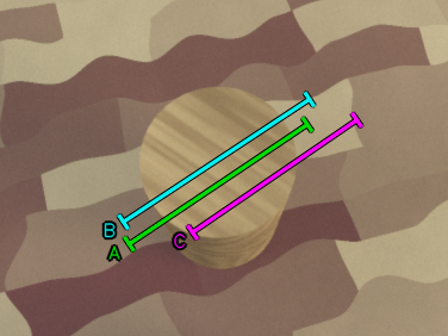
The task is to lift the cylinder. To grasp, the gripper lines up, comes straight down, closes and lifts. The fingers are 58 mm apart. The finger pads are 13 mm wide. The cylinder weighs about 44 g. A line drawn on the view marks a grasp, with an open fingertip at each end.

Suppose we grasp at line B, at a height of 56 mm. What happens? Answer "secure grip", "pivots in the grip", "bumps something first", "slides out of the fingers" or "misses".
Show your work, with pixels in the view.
Open fingertips: (123, 221) and (309, 99)
Way in: clear.
The fingers overlap it by 4 mm from their tips.
Width at the pads: 39 mm
Once gripped, the pads press on it head-on.
Weight: about 44 g
Center of mass: (219, 188), 1 mm horizontally from the middle of where it's gripped
The pads can hold that.
Answer: secure grip
